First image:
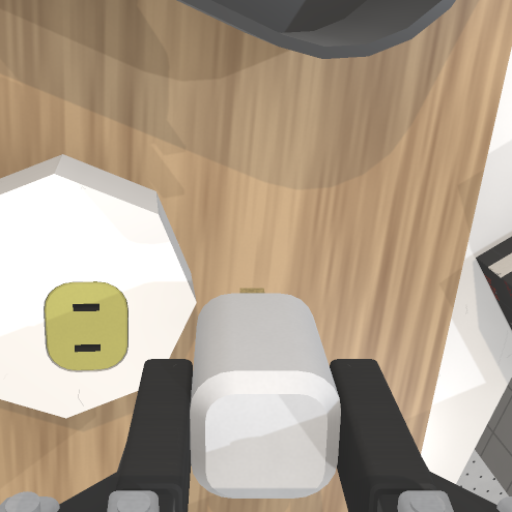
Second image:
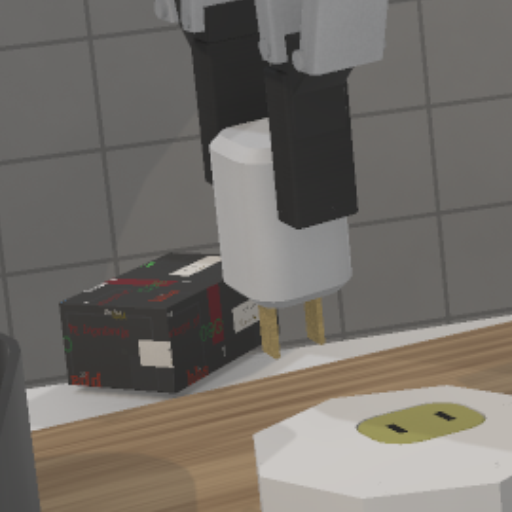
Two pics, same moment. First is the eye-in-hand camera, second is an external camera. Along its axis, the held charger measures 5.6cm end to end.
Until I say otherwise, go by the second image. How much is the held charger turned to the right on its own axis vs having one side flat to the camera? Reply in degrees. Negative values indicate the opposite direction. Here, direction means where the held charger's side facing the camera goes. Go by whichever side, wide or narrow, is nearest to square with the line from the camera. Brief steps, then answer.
Across its tip, its midline runs from (269, 356) to (318, 340)
Square to the camera, that would run from (265, 351) to (322, 345)
So it's rolled about 28° to the right
Answer: 28

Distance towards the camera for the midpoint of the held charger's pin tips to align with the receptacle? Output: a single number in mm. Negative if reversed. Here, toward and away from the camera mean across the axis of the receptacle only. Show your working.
The second image: tip at (294, 348), receptacle at (420, 422)
The first image: tip at (251, 312), receptacle at (86, 328)
Let g be the gap along the axis, d the offset away from the second image's camera, and s the offset to the right in the second image
s ≈ -28.0 mm
In the second image it looks 20.2 mm out along the axis: 0.95 g + 0.32 d + 0.01 s = 20.2
In the first image it looks 41.8 mm across the axis (right is positive): 0.95 d - 0.31 s = 41.8
Solving: g = 9.8 mm, d = 34.9 mm
Answer: 34.9

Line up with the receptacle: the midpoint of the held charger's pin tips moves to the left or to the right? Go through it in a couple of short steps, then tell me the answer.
Tip at (294, 348), receptacle at (420, 422)
Gap along the axis ≈ 9.9 mm
Pushed straight in, it lands at (298, 387)
Its miss has a component of 118.3 px to the left
Scale that way ≈ 4.22 px/mm
Offset = 118.3 / 4.22 = 28.0 mm
Answer: right

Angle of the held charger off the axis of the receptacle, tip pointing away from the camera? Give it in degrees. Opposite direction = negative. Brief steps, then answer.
If it were straight, the held charger would be seen about 74° from end-on
It's seen about 66° from end-on
Its back end leans 74 - 66 = 8° nearer to the camera, so its tip points further from the camera
Answer: 8

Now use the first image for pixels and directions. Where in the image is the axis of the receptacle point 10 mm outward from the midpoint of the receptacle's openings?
(84, 347)

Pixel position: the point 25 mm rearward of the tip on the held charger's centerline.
(256, 359)

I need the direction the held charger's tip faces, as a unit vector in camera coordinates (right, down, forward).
[0.00, -0.30, 0.96]

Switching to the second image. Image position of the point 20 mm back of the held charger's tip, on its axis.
(286, 272)

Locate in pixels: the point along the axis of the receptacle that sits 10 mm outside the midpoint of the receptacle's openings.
(416, 379)

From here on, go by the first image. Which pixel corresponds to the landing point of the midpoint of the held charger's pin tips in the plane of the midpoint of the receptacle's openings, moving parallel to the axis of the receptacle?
(245, 295)

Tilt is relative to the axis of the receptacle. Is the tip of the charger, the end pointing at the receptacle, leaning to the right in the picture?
Yes

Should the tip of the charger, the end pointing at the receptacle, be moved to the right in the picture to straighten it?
No
